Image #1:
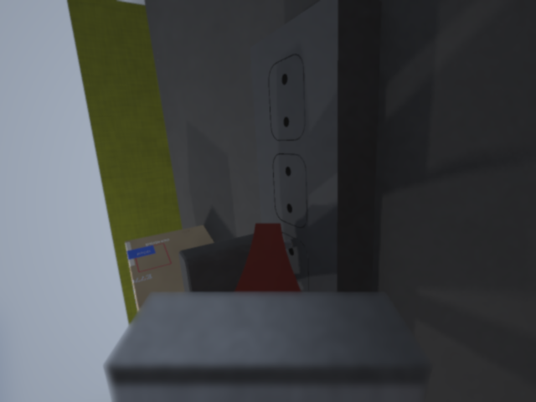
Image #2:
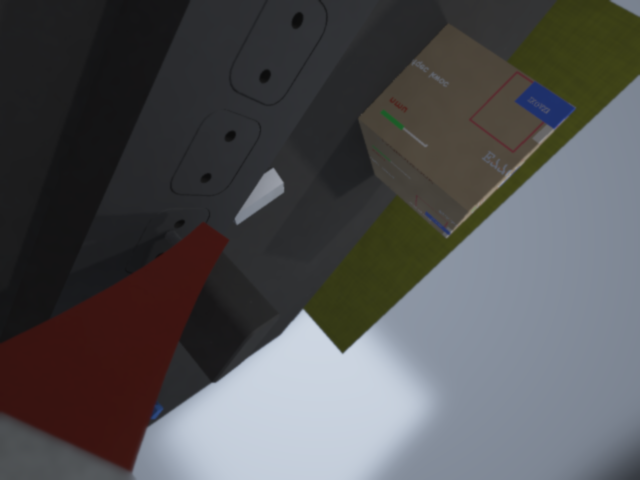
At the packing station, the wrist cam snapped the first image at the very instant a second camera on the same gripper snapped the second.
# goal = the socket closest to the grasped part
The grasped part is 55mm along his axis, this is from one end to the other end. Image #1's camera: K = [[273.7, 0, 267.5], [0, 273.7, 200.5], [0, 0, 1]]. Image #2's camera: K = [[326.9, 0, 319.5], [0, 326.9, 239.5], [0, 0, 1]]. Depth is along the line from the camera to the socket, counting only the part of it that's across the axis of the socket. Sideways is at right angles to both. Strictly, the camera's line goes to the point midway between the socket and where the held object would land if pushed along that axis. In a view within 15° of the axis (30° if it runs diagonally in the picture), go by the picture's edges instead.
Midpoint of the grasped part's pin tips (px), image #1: (293, 260)
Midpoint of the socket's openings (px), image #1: (291, 267)
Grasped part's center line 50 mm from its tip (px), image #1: (199, 288)
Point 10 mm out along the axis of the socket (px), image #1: (276, 272)
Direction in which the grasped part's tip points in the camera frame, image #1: [0.88, -0.16, 0.44]
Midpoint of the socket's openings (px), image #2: (169, 240)
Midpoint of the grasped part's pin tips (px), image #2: (161, 249)
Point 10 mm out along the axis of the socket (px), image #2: (183, 257)
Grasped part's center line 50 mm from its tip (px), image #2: (238, 339)
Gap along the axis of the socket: 0 mm
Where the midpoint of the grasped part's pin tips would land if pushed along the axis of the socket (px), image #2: (161, 249)
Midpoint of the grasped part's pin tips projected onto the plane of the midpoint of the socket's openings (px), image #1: (293, 260)
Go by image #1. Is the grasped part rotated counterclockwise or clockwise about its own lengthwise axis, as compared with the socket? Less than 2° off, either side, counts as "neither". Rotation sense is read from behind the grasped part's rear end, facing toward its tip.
Counterclockwise
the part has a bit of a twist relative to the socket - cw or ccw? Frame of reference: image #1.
ccw
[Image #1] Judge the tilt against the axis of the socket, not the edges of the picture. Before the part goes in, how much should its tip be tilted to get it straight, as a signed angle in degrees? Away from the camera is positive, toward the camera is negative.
+3°
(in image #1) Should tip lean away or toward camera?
away
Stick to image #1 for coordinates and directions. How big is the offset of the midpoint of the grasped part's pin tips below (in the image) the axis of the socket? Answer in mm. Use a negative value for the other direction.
-3
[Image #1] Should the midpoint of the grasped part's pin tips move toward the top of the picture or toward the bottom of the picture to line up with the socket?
Down
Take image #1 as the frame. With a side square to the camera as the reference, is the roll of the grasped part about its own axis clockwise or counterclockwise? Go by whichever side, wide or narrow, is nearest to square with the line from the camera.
Clockwise
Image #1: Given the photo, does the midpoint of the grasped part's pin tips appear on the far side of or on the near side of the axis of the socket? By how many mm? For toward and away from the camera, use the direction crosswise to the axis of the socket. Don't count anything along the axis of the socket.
Near side, 4 mm
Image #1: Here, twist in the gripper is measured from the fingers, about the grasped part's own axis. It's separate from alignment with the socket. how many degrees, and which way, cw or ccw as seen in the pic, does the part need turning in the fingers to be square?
12° cw
